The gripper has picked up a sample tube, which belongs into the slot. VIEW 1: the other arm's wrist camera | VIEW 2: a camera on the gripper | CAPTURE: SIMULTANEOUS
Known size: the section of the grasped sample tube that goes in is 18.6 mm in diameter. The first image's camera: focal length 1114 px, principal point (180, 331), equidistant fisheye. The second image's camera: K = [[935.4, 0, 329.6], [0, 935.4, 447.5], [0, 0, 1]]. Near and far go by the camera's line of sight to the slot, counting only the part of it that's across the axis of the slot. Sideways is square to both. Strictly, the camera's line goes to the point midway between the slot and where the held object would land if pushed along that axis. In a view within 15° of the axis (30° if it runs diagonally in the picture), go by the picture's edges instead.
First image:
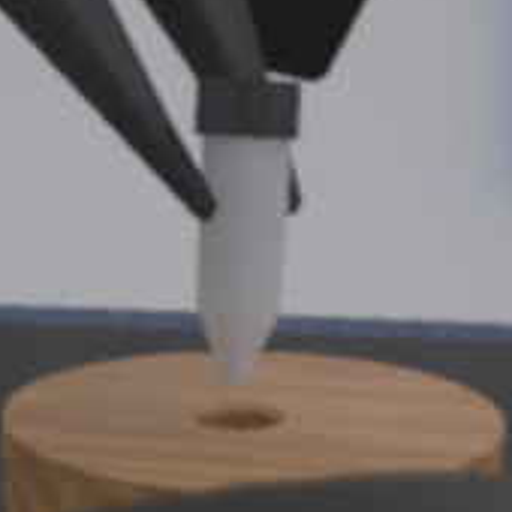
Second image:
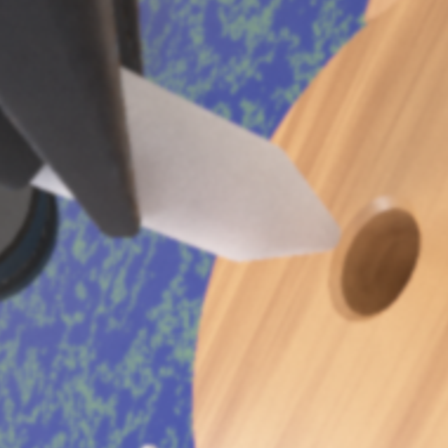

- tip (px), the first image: (234, 382)
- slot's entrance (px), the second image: (372, 258)

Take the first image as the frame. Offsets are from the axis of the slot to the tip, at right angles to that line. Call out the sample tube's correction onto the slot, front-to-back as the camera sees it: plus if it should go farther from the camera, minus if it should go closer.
+2.2 mm

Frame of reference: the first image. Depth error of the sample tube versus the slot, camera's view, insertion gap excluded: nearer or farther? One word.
nearer
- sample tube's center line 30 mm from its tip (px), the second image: (181, 171)
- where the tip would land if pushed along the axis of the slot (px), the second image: (365, 254)

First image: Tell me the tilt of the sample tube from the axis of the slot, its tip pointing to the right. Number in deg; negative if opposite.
-2

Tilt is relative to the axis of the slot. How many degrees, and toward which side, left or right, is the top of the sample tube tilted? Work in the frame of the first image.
2 degrees, right
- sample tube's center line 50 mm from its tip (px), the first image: (245, 150)
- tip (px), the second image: (331, 237)
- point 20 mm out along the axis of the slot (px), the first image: (237, 326)
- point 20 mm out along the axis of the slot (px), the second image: (282, 215)

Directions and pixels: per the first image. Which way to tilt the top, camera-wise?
Toward the camera.

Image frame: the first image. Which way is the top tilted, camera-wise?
Away from the camera.
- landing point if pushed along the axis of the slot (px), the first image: (233, 417)
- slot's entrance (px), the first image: (236, 415)

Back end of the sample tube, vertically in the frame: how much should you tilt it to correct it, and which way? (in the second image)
2°, up

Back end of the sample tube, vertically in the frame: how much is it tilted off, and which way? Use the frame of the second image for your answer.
2°, down

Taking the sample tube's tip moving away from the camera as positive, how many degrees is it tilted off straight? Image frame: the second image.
2°

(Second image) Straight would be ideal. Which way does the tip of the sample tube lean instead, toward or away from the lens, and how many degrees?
Away from the lens, 2°
